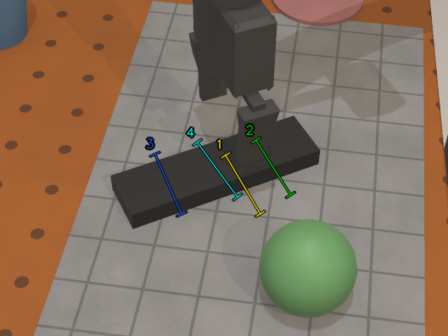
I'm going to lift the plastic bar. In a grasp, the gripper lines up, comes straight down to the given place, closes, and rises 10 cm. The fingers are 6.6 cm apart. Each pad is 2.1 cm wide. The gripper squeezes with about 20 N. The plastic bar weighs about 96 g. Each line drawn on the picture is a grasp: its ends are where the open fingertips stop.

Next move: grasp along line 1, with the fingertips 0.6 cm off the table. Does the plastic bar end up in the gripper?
No
